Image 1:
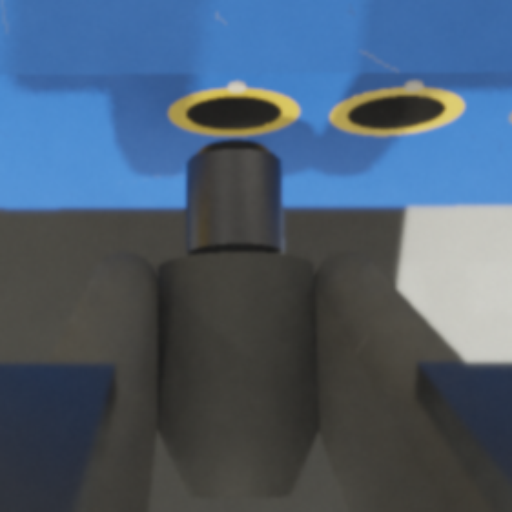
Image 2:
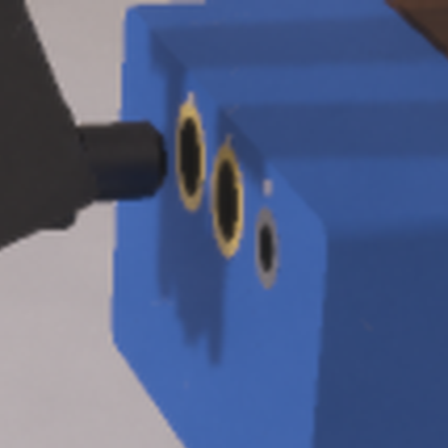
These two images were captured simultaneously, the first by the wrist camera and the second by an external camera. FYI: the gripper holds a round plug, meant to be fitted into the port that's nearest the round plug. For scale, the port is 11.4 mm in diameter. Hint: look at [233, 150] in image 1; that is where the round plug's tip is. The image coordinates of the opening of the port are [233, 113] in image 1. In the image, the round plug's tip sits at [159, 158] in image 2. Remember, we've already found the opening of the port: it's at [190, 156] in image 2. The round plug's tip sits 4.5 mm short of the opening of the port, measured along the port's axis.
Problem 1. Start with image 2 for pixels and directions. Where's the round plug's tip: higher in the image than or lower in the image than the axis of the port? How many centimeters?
0.01 cm lower
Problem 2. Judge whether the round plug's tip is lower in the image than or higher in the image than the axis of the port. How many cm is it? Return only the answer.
0.01 cm lower
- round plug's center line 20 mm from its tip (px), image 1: [236, 320]
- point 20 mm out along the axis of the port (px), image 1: [235, 280]
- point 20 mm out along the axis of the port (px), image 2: [55, 165]
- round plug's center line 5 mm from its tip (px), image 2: [126, 161]
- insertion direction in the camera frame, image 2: [0.99, -0.10, 0.14]
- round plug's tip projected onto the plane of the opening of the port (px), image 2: [190, 156]
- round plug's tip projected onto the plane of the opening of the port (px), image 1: [233, 113]
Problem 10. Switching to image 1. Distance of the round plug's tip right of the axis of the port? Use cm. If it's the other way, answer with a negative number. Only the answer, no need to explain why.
-0.01
